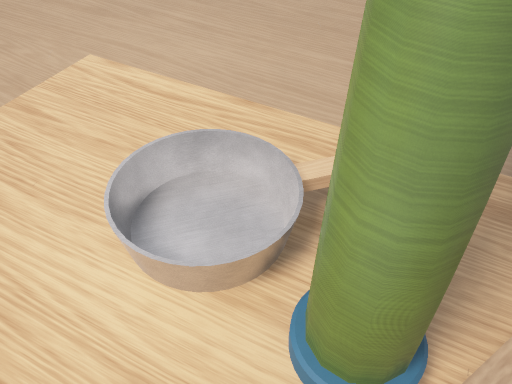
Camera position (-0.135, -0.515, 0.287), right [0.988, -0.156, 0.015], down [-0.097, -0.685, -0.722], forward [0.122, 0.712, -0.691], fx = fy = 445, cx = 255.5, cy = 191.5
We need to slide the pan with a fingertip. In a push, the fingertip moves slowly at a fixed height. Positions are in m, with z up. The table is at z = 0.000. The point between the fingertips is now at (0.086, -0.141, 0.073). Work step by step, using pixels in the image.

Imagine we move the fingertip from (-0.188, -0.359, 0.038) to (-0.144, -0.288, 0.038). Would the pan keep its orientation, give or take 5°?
Center of mass: (216, 210)
Path: (126, 318) to (191, 226)
Looking along the push, its line passes 0.001 m right of the center of mass.
That leaves almost no lever to turn it.
Answer: Yes
